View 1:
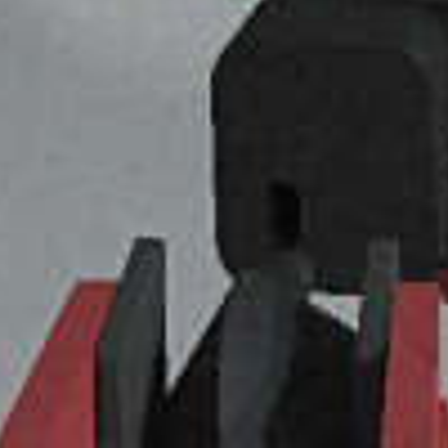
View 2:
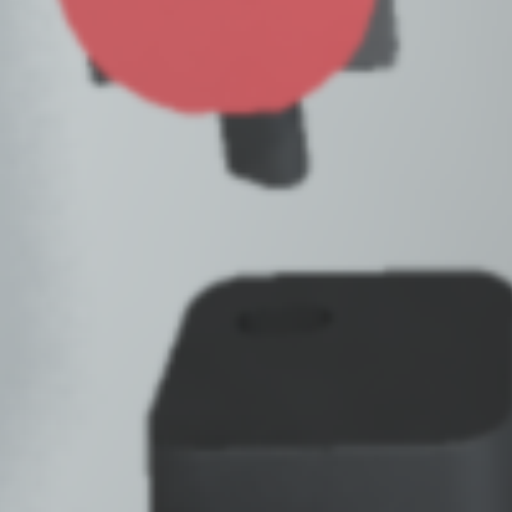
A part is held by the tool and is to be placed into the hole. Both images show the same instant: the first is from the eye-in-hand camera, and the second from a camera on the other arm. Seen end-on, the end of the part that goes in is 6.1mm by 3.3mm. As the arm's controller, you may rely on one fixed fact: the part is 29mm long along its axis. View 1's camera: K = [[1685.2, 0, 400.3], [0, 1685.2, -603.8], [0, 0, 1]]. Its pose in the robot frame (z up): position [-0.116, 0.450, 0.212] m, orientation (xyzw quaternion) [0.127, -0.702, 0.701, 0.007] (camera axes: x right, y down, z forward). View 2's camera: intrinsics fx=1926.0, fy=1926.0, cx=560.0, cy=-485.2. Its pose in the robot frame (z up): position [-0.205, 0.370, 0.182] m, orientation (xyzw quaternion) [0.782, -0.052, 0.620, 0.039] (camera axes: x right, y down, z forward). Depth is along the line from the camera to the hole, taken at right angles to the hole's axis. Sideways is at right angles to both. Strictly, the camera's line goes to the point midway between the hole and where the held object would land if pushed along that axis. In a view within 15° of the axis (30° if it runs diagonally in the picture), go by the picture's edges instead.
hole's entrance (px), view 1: (281, 216)
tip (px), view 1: (285, 283)
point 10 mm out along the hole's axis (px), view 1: (253, 270)
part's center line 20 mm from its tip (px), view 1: (256, 439)
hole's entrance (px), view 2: (282, 319)
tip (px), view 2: (268, 170)
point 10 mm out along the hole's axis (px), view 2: (276, 175)
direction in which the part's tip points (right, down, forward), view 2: [0.08, 0.96, 0.25]
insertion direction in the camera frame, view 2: [0.02, 0.99, 0.13]
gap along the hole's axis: 12 mm
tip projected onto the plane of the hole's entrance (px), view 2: (276, 346)
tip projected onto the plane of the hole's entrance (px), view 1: (316, 217)
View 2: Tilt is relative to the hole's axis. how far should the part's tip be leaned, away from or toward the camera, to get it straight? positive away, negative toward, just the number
-7°
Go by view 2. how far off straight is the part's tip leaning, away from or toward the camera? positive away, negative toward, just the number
+7°
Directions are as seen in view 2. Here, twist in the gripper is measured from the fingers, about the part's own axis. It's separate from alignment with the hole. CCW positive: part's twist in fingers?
-31°
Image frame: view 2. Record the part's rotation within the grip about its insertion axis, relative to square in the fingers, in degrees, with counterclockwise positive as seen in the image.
-31°
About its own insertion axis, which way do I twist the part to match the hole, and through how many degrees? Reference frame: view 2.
Counterclockwise, through 32 degrees.
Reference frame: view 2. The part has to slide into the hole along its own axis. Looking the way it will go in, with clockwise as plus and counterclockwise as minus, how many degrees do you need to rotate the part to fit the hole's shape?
-32°
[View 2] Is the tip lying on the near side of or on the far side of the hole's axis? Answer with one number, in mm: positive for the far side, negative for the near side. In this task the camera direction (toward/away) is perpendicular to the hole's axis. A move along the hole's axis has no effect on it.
-3
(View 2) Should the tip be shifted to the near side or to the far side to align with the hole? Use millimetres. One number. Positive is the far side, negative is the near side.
3
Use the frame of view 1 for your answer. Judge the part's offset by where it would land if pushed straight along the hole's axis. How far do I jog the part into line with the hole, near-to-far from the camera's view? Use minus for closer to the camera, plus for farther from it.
+2 mm
